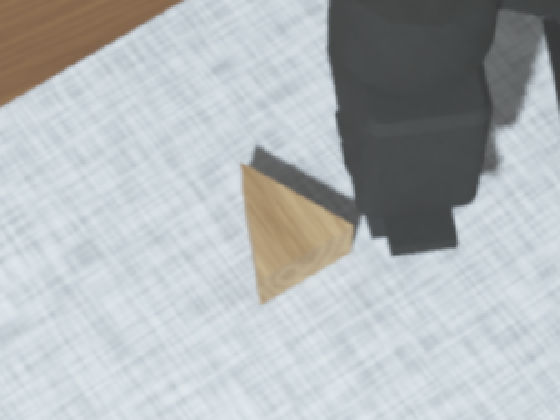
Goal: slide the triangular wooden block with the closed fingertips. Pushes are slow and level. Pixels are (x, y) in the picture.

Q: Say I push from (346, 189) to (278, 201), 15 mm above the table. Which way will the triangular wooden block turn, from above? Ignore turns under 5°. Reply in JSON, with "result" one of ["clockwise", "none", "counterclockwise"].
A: {"result": "counterclockwise"}
